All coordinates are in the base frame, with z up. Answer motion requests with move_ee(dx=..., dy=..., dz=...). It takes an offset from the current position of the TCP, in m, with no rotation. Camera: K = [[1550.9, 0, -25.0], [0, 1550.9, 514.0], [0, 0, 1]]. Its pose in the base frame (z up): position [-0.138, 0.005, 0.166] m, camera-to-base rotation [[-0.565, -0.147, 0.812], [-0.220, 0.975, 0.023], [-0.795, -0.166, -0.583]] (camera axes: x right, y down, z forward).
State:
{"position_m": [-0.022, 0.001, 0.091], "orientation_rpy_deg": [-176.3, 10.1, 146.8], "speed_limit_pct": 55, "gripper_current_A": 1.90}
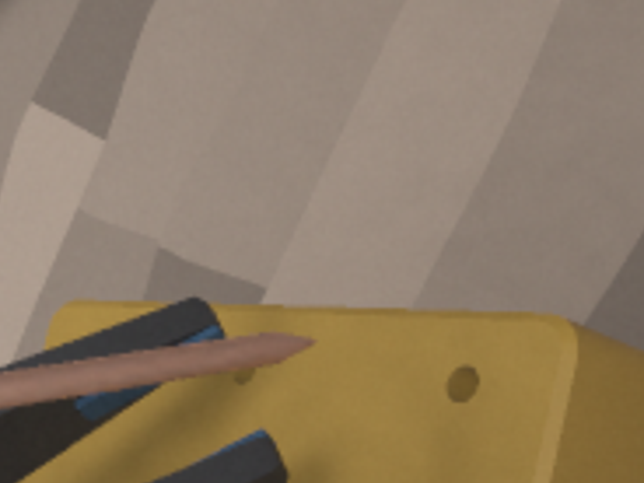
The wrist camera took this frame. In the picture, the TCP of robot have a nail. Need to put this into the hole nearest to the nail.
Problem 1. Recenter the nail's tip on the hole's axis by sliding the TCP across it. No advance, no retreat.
move_ee(dx=-0.004, dy=0.000, dz=0.000)
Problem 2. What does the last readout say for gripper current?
1.90 A
